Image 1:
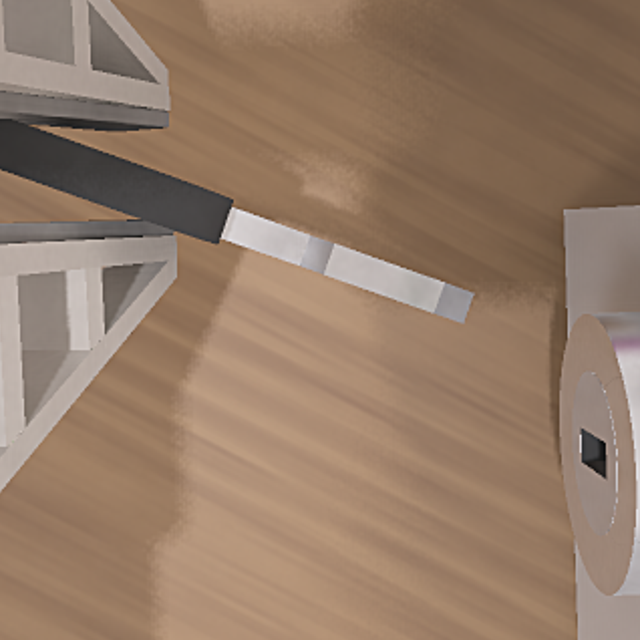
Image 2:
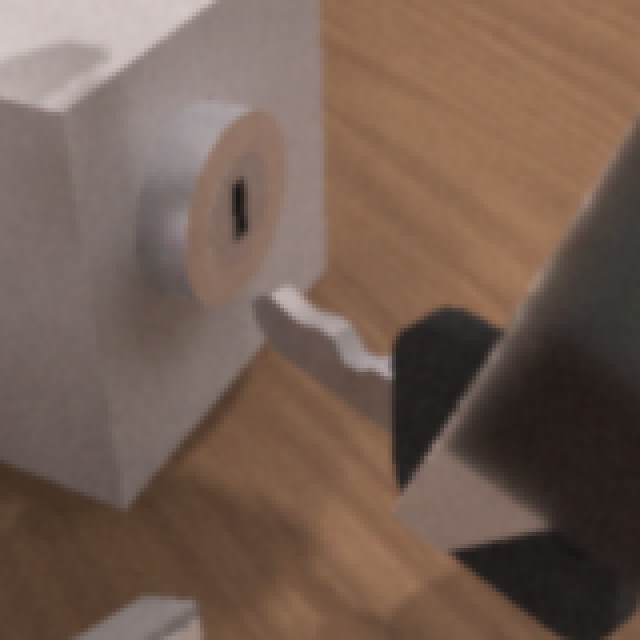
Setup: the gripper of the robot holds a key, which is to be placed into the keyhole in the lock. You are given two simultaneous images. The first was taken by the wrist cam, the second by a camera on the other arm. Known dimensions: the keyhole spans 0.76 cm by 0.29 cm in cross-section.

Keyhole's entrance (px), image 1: (593, 452)
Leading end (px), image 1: (466, 307)
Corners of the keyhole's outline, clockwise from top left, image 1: (580, 427), (606, 442), (607, 480), (582, 461)
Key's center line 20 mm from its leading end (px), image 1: (234, 225)
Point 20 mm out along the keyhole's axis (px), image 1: (346, 464)
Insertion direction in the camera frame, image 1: [1.00, -0.04, 0.03]
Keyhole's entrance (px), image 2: (239, 209)
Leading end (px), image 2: (263, 304)
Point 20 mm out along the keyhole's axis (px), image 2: (404, 253)
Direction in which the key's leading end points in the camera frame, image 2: [-0.64, -0.39, 0.66]
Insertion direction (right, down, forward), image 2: [-0.88, -0.24, 0.40]
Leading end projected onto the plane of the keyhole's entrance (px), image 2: (183, 280)
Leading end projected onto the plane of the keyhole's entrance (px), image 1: (583, 302)
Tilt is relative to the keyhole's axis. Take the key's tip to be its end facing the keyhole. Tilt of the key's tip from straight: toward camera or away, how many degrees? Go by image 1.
Away, 5°
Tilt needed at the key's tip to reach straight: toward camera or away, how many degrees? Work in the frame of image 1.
Toward, 5°
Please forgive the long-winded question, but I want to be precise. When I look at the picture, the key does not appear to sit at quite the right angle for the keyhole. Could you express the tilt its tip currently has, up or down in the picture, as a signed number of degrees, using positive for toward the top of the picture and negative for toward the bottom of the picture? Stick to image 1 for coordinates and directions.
-22°
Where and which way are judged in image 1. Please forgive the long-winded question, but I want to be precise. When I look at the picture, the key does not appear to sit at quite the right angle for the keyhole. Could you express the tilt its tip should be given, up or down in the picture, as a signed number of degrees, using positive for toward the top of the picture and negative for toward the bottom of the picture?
+22°
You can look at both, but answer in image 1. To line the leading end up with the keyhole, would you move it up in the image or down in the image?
Down
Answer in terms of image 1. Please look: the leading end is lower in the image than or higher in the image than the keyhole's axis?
Higher
